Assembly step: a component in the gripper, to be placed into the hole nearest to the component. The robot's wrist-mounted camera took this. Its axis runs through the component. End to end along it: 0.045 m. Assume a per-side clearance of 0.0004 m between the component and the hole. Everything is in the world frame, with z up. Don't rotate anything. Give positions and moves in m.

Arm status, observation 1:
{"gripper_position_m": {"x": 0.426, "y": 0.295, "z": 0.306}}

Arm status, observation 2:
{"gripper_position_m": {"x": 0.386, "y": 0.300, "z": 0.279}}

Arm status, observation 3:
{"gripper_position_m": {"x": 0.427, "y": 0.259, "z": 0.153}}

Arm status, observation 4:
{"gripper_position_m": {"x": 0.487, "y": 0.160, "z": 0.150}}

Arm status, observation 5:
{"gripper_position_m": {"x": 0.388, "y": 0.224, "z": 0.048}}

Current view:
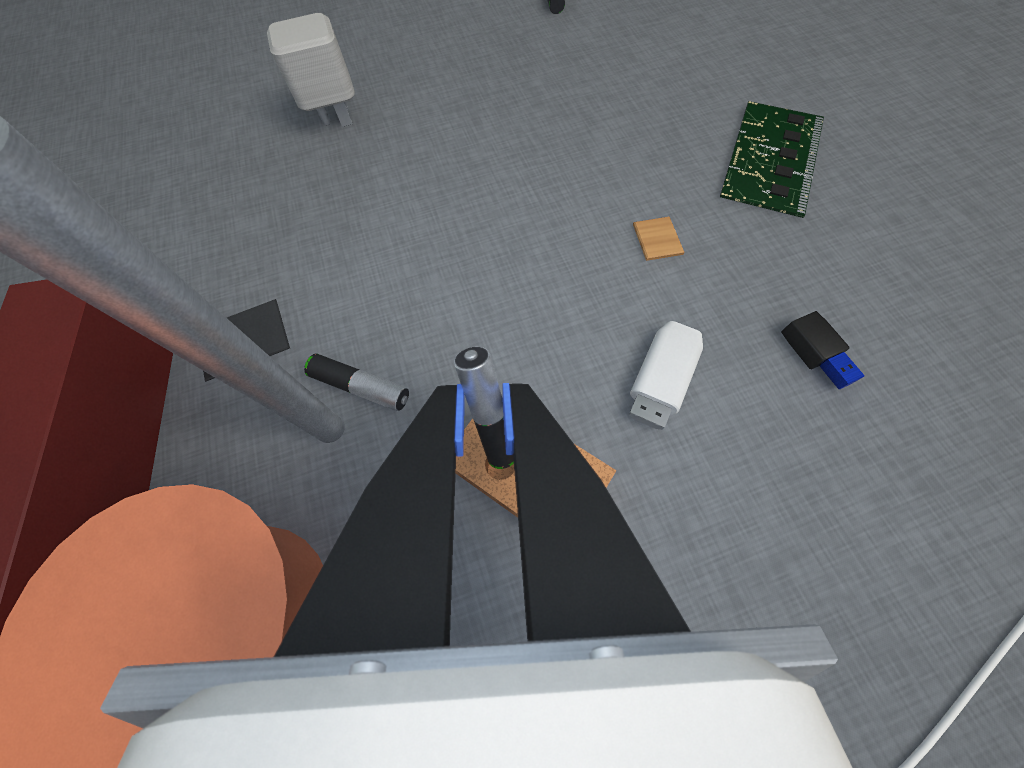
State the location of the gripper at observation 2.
{"x": 0.386, "y": 0.300, "z": 0.279}
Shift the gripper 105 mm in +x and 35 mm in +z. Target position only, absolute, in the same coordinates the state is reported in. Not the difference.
{"x": 0.493, "y": 0.224, "z": 0.083}
